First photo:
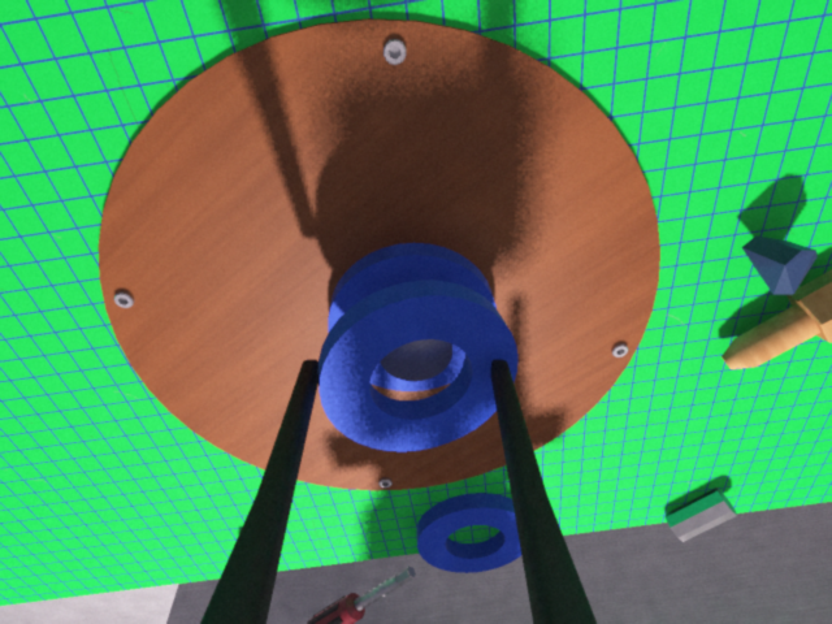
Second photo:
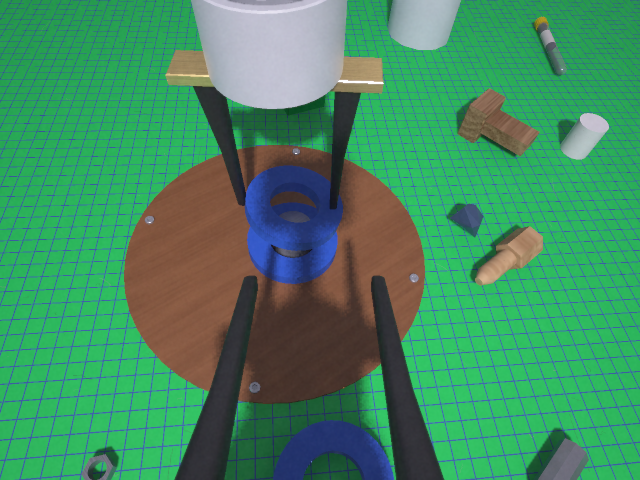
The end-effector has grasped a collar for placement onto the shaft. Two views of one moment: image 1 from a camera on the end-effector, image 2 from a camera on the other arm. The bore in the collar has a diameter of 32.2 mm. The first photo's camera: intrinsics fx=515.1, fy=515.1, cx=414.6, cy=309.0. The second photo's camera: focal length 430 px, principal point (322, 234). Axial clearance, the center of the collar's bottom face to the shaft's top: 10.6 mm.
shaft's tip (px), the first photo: (415, 353)

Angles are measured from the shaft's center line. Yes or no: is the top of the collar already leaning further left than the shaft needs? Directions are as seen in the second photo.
no

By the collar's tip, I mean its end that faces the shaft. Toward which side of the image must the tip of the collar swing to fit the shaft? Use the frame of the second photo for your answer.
Right
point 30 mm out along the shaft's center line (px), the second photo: (293, 197)
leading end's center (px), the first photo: (416, 363)
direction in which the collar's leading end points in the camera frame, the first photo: [-0.20, -0.55, 0.81]
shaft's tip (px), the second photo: (293, 226)
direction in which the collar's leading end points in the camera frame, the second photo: [-0.21, 0.56, 0.80]
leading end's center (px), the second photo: (293, 210)
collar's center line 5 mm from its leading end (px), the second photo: (294, 205)
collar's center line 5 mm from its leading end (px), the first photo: (419, 373)
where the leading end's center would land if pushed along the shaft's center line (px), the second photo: (293, 220)

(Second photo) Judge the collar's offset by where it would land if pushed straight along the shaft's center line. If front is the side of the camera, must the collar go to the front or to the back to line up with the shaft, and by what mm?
To the front, 5.0 mm.

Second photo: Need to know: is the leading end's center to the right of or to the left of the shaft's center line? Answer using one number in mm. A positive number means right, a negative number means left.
-0.1
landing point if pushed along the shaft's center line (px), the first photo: (414, 342)
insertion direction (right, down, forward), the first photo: [-0.05, -0.57, 0.82]
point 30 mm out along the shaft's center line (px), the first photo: (421, 419)

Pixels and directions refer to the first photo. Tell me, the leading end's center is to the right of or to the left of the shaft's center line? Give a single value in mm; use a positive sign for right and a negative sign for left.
-0.1

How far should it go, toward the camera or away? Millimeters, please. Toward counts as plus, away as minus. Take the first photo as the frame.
-5.0 mm

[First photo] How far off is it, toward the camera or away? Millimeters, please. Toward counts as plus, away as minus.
+5.0 mm
